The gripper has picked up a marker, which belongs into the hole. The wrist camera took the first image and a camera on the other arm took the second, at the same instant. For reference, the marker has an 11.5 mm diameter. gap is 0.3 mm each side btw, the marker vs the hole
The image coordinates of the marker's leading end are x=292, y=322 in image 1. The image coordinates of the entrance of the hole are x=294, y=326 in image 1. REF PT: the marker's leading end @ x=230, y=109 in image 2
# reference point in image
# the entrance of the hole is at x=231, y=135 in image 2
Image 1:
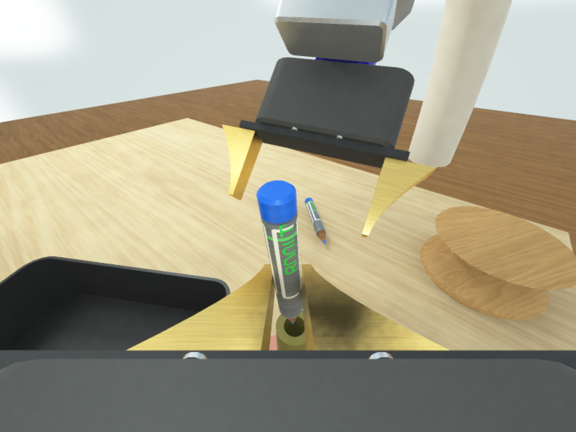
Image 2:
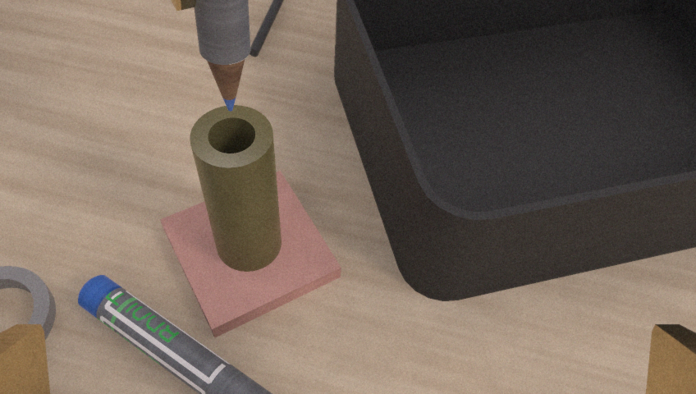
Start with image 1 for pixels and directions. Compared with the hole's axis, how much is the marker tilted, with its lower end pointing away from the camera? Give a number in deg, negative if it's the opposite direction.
+5.2
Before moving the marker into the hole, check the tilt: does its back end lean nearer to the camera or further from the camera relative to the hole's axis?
nearer
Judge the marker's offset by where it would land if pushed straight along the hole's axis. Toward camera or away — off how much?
2.0 mm toward the camera.
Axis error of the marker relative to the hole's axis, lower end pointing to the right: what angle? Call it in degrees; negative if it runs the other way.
+3.7
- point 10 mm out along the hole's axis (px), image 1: x=294, y=316
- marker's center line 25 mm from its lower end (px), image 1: x=289, y=299
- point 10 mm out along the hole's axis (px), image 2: x=227, y=108
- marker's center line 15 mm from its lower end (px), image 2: x=226, y=59
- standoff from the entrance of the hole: 7.2 mm
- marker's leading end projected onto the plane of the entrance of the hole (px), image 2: x=233, y=128
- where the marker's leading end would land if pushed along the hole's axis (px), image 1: x=292, y=329
